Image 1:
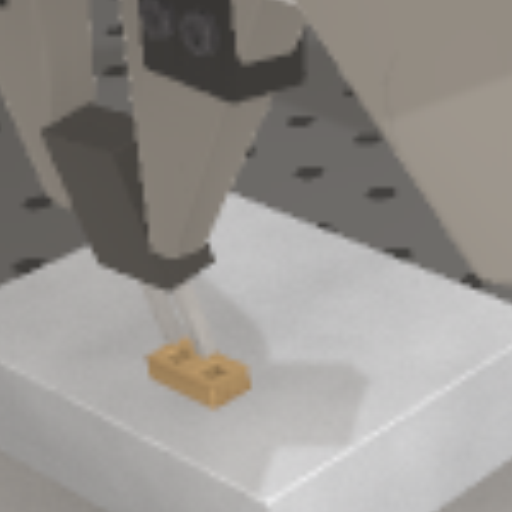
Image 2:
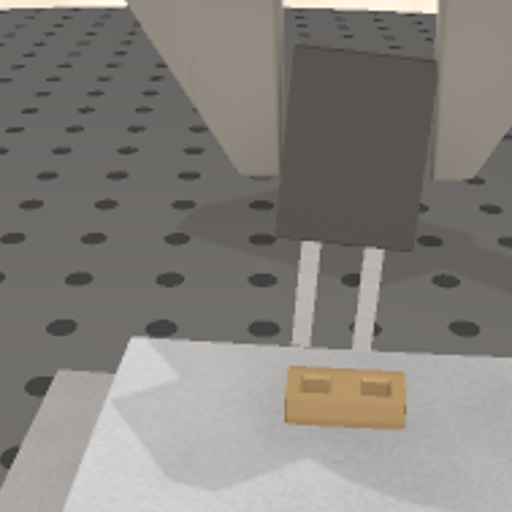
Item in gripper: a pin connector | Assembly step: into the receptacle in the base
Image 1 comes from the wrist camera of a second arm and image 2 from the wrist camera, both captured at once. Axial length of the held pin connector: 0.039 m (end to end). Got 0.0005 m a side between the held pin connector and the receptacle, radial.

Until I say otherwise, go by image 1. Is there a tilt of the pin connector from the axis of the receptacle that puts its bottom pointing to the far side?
Yes
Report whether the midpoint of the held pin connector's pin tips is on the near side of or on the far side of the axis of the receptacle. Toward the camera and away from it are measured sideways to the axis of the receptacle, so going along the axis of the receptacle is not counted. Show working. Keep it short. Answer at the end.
Image 1: bottom at (190, 345), receptacle at (196, 361)
Image 2: bottom at (331, 345), receptacle at (346, 385)
Let g be the gap along the axis, d the offset away from image 1's camera, and s the offset to the right in image 1
s ≈ -0.3 mm
In image 1 it looks 2.7 mm out along the axis: 0.86 g + 0.51 d = 2.7
In image 2 it looks -2.3 mm across the axis (right is positive): 0.84 d - 0.54 s = -2.3
Solving: g = 4.9 mm, d = -2.9 mm
Answer: Near side
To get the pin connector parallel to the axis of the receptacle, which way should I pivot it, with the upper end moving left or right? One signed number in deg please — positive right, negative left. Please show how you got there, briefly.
Bottom at (190, 345)
30 mm back along its center line: (122, 181)
If it were straight, that would be at (154, 171)
The difference has a component of 33.1 px left
At about 7.15 px/mm, that's 33.1 / 7.15 = 4.6 mm
Its upper end leans asin(4.6 / 30) = 9° that way, so its bottom points right
Answer: 9
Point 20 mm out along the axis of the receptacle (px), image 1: (173, 251)
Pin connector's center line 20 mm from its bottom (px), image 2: (348, 200)
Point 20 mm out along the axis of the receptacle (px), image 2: (355, 251)
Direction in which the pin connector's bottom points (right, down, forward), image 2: [-0.12, 0.94, 0.33]
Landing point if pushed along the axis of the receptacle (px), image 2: (329, 376)
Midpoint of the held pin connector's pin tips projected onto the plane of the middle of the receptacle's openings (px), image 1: (196, 371)
